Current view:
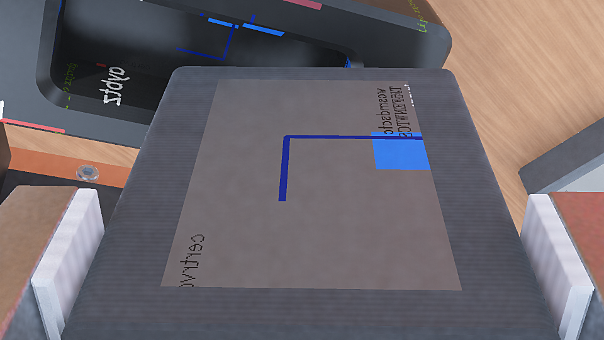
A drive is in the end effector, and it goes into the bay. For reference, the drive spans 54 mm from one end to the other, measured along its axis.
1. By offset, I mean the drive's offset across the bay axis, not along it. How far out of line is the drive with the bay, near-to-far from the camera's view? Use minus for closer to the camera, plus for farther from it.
+7 mm
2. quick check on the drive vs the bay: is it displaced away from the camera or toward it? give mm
away from the camera, 7 mm
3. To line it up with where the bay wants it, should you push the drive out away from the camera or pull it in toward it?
Pull in
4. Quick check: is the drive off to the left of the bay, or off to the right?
It's off to the right.
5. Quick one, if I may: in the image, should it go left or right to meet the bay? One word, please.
left
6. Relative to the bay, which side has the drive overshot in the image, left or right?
Right
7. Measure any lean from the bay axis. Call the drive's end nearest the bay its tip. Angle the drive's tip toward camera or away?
toward
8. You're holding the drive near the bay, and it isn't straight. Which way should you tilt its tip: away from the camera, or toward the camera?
toward
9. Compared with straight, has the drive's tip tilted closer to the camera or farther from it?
Farther from the camera.
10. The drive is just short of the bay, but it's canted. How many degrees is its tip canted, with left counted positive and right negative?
-8°
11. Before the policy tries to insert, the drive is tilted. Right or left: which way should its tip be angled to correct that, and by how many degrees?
Left, 8 degrees
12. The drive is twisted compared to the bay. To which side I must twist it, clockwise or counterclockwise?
Clockwise
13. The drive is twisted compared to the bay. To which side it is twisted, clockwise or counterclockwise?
Counterclockwise
